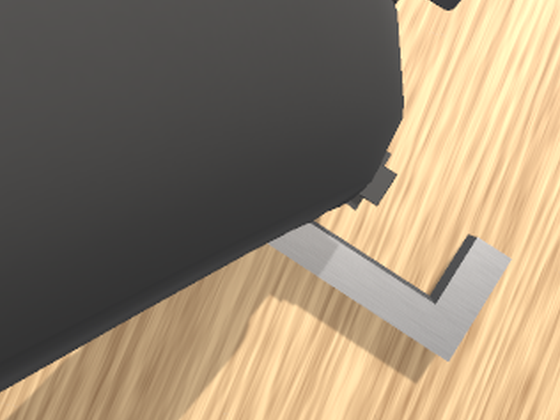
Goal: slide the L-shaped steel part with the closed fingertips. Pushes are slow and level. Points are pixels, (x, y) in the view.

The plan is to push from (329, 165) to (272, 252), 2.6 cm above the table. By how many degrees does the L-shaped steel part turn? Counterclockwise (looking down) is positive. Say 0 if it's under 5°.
22
